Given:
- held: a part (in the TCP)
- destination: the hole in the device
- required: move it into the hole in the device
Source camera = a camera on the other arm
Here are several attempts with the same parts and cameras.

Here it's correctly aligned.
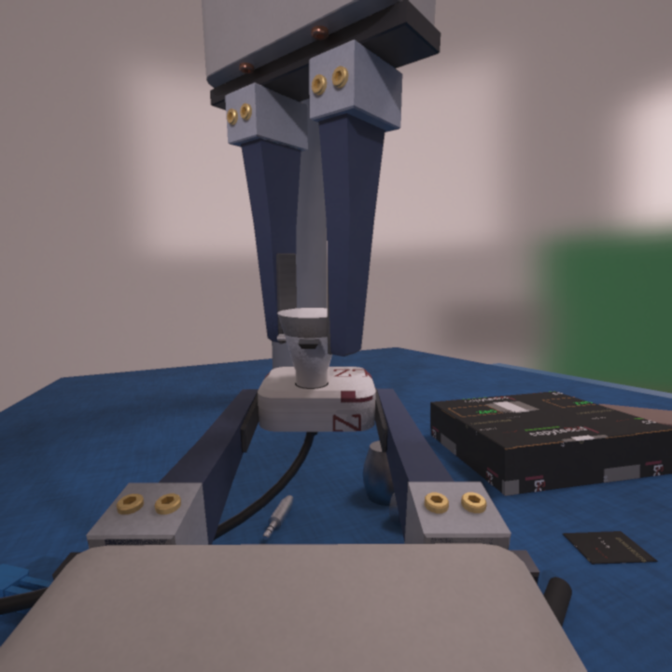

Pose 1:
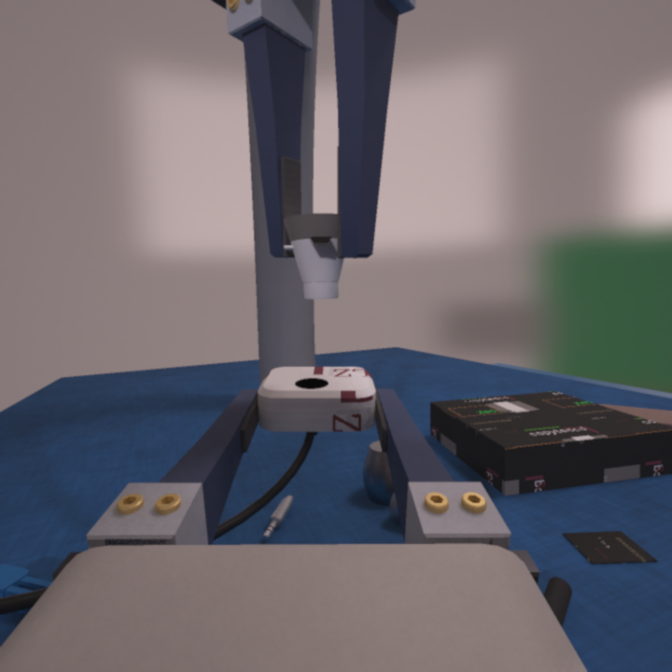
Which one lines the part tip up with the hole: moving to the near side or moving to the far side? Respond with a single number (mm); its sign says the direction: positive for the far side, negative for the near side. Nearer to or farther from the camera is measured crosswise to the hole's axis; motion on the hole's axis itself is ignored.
3.5
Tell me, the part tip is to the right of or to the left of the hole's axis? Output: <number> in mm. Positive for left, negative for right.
-4.2
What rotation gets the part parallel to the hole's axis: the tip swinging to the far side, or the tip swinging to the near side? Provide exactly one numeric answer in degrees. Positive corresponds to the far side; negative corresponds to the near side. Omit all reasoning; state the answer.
4.7
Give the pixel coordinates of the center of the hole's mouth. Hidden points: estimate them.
(311, 383)

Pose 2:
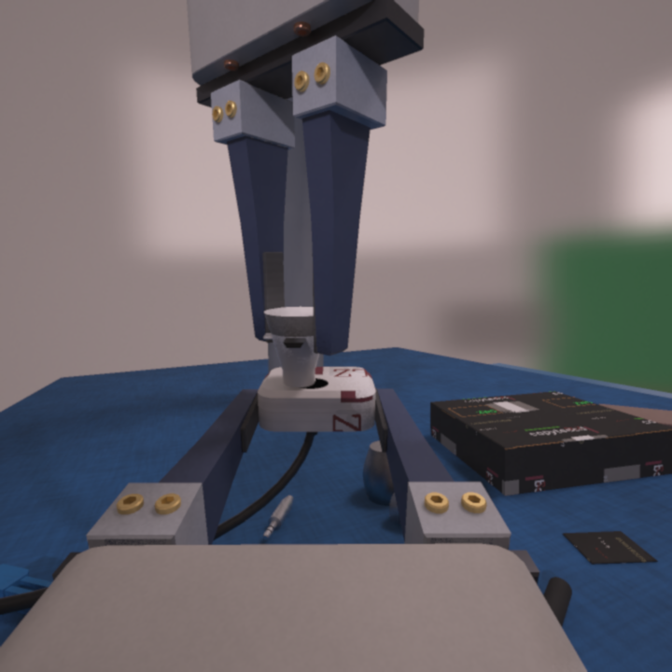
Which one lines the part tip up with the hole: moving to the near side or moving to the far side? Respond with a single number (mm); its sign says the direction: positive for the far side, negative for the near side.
0.4
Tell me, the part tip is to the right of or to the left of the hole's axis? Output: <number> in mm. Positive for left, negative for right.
5.1
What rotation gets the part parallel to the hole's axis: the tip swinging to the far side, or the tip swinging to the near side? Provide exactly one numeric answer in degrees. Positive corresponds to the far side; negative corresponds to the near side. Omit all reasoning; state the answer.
0.0
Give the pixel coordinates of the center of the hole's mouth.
(311, 383)

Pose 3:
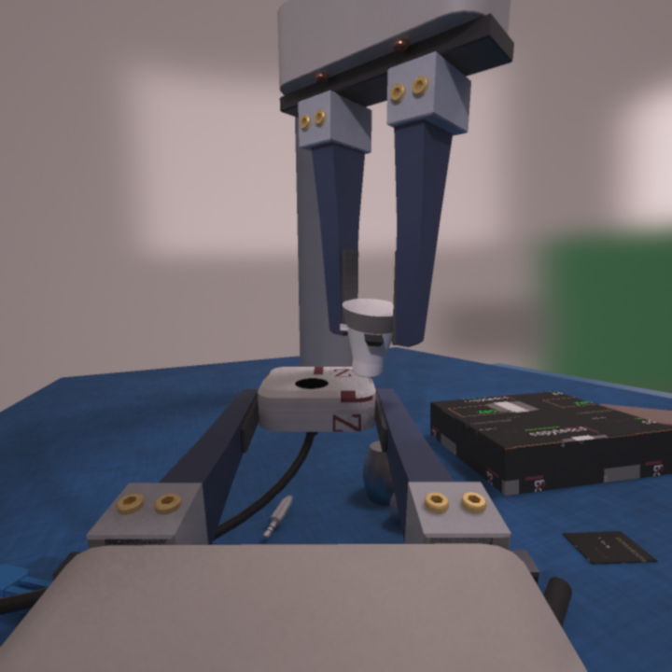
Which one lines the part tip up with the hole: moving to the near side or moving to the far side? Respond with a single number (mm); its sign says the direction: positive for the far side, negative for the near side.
-12.8
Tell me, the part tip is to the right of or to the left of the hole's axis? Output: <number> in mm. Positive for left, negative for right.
-23.2
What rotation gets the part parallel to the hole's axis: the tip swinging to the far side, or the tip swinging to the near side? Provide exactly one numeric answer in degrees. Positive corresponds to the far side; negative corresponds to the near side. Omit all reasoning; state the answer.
-8.3
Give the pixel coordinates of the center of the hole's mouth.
(311, 383)

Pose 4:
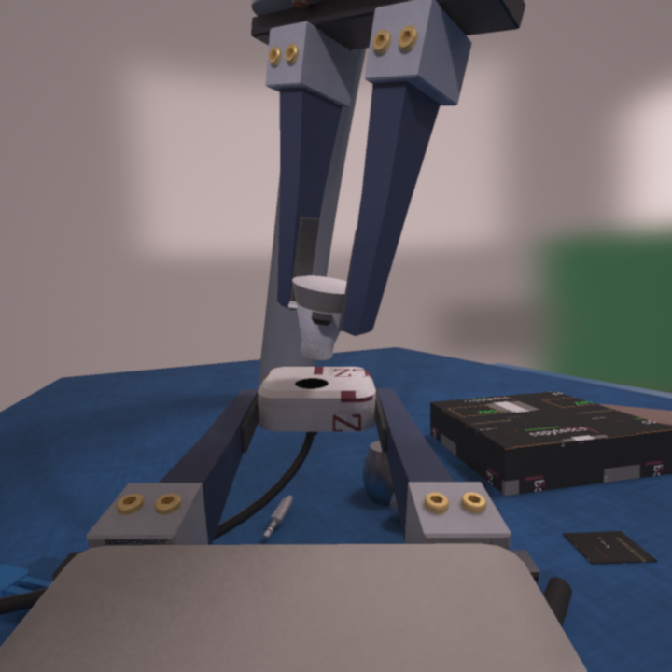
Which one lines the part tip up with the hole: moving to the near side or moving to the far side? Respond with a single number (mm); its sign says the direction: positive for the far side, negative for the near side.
-2.0
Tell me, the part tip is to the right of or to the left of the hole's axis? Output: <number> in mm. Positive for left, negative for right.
-2.1
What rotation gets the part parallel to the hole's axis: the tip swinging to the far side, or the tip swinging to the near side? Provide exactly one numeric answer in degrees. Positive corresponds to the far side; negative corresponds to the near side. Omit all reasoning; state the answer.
-8.8
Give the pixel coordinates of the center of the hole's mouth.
(311, 383)

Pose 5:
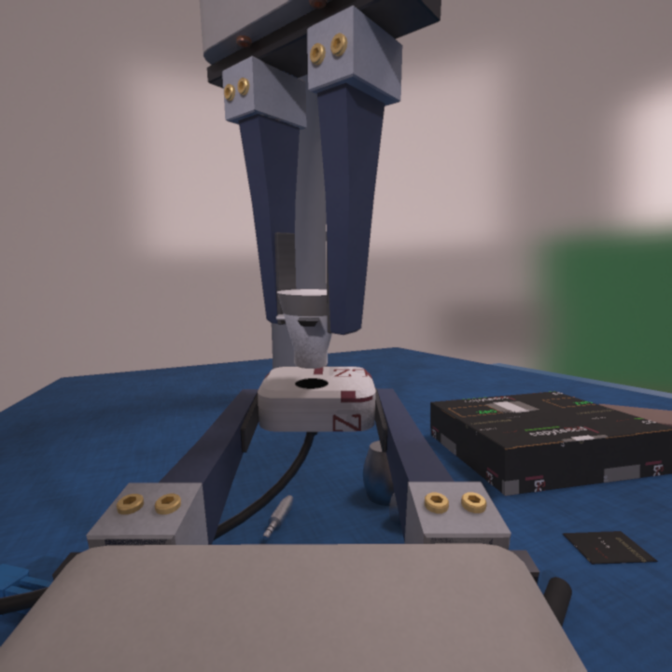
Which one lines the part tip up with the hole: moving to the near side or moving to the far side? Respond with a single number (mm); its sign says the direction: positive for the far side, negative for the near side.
0.2
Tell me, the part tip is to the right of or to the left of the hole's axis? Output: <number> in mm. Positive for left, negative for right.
0.2
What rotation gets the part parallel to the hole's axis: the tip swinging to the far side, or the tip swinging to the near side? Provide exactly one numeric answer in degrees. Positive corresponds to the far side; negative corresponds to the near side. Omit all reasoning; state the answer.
0.6
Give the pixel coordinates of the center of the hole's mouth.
(311, 383)

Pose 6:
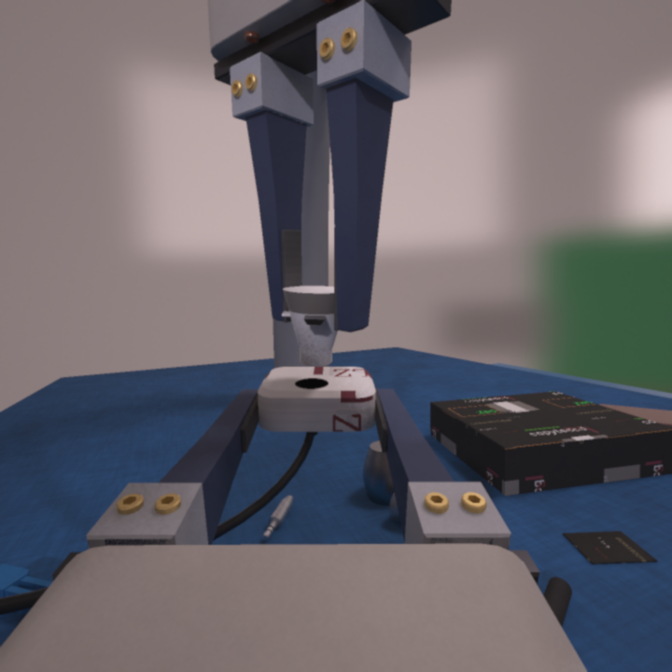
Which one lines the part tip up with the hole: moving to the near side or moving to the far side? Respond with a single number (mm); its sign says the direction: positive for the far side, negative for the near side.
0.3
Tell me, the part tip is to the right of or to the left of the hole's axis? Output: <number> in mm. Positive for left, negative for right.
-1.7
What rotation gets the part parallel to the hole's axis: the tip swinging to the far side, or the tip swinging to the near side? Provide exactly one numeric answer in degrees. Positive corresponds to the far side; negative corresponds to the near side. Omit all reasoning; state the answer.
-1.1
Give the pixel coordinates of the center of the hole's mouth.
(311, 383)

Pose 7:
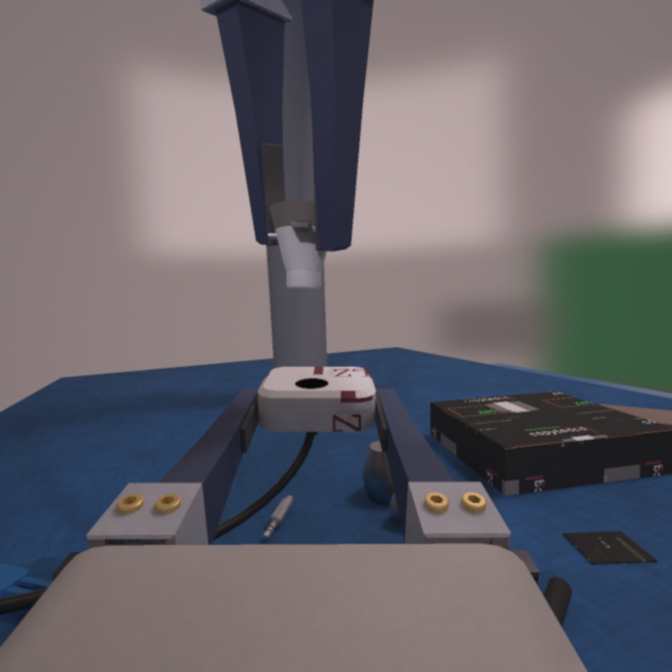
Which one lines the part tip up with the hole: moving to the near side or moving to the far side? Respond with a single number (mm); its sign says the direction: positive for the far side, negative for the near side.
1.5
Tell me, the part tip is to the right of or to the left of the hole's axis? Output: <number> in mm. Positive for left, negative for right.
2.6
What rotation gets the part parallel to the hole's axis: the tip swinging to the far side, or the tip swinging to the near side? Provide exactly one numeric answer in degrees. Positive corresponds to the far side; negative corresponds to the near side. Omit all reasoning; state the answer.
7.9
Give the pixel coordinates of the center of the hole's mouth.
(311, 383)
